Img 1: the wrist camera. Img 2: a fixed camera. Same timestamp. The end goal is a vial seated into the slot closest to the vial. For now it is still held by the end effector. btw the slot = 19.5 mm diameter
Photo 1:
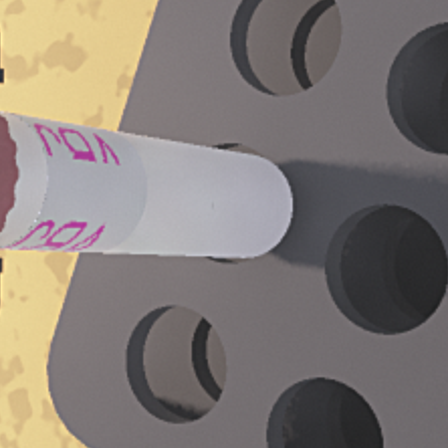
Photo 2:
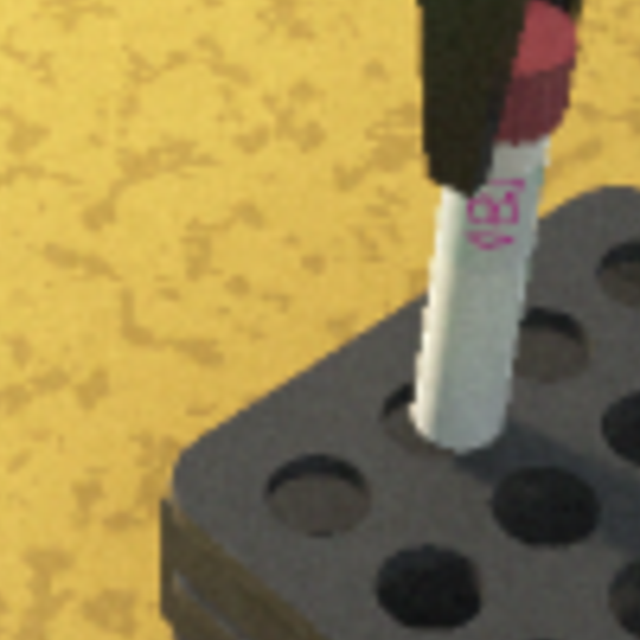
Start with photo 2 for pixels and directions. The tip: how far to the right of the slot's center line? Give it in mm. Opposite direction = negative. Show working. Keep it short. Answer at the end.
Tip at (457, 420), slot at (433, 418)
Gap along the axis ≈ 2.4 mm
Pushed straight in, it lands at (456, 429)
Its miss has a component of 24.0 px right
Scale that way ≈ 5.51 px/mm
Offset = 24.0 / 5.51 = 4.4 mm
So: 4.4

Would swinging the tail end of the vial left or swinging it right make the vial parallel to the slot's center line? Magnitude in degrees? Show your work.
Tip at (457, 420)
50 mm back along its center line: (488, 214)
If it were straight, that would be at (478, 218)
The difference has a component of 9.0 px right
At about 5.96 px/mm, that's 9.0 / 5.96 = 1.5 mm
Its tail end leans asin(1.5 / 50) = 2° that way, so its tip points left
So: Left, 2°

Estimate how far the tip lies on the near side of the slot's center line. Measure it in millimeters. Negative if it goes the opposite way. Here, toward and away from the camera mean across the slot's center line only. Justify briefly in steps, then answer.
Photo 2: tip at (457, 420), slot at (433, 418)
Photo 1: tip at (248, 206), slot at (228, 203)
Let g be the gap along the axis, d the offset away from photo 2's camera, and s the offset to the right in photo 2
s ≈ 4.4 mm
In photo 2 it looks 0.0 mm out along the axis: 0.68 g + 0.73 d = 0.0
In photo 1 it looks 0.4 mm across the axis (down is positive): -0.92 d - 0.39 s = 0.4
Solving: g = 2.5 mm, d = -2.3 mm
So: 2.3

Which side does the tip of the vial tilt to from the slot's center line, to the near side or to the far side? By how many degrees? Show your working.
Tip at (457, 420)
50 mm back along its center line: (488, 214)
If it were straight, that would be at (478, 218)
The difference has a component of 4.8 px to the far side
At about 4.06 px/mm, that's 4.8 / 4.06 = 1.2 mm
Its tail end leans asin(1.2 / 50) = 1° that way, so its tip points to the near side
So: Near side, 1°
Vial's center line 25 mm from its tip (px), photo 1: (167, 198)
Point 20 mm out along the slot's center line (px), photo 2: (441, 341)
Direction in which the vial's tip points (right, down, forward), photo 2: [-0.04, 0.67, 0.74]
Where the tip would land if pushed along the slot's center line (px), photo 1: (255, 206)
